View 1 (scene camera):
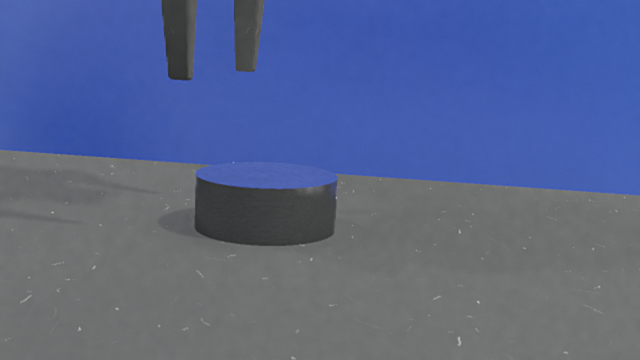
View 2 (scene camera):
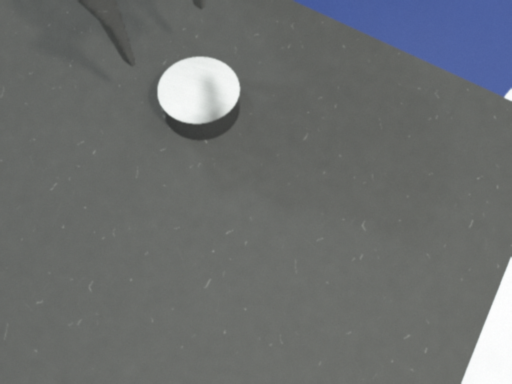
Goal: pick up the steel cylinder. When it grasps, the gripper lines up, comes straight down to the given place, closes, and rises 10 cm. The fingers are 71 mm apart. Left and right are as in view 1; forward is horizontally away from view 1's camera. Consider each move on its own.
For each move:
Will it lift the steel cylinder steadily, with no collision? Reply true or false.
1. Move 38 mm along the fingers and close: false
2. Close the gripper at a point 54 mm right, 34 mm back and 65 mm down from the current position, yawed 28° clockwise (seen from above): false
